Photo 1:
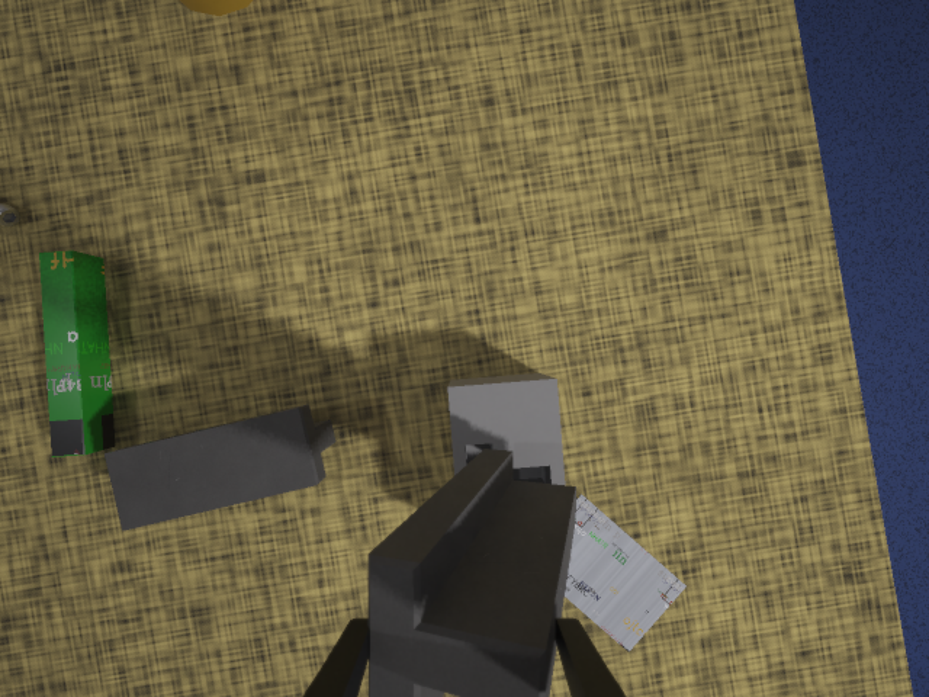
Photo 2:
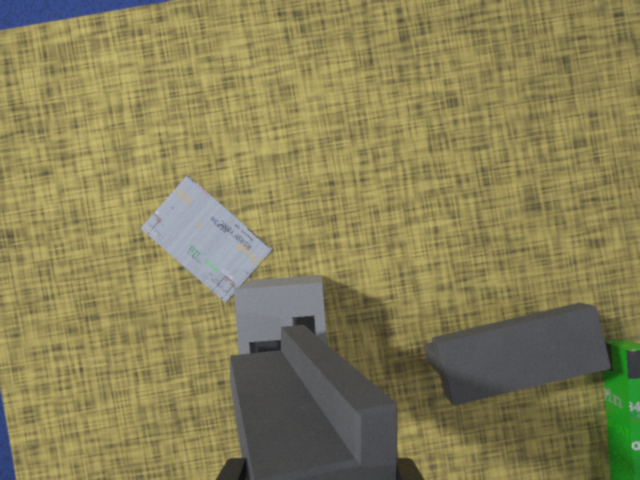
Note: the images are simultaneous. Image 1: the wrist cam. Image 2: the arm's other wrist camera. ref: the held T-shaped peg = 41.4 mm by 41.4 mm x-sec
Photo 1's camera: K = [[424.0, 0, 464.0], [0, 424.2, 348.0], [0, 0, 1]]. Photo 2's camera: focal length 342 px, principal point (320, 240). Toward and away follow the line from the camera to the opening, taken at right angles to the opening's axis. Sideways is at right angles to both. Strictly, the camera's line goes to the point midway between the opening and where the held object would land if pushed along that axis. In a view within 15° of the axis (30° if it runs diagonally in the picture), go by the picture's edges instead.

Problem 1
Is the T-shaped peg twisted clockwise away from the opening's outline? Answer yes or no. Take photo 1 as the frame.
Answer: Yes
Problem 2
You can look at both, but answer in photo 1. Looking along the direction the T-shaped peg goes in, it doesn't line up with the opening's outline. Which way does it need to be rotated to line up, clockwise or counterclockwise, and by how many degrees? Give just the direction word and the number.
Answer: counterclockwise 4
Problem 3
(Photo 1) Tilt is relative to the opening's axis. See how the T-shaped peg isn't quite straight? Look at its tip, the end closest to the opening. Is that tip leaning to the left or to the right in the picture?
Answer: Right
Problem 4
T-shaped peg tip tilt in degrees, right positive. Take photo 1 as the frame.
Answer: 17
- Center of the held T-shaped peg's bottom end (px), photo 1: (529, 496)
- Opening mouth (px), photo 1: (509, 483)
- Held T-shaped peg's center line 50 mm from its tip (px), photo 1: (505, 547)
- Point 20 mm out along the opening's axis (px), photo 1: (514, 497)
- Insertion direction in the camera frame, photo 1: [0.00, 0.00, 1.00]
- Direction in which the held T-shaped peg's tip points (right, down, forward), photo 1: [0.31, -0.01, 0.95]
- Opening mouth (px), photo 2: (283, 351)
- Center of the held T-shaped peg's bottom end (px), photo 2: (267, 363)
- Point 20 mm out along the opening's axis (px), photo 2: (279, 363)
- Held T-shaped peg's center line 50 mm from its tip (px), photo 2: (287, 402)
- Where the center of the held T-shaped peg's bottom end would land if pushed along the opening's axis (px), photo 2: (272, 352)
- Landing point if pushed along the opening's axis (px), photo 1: (523, 482)
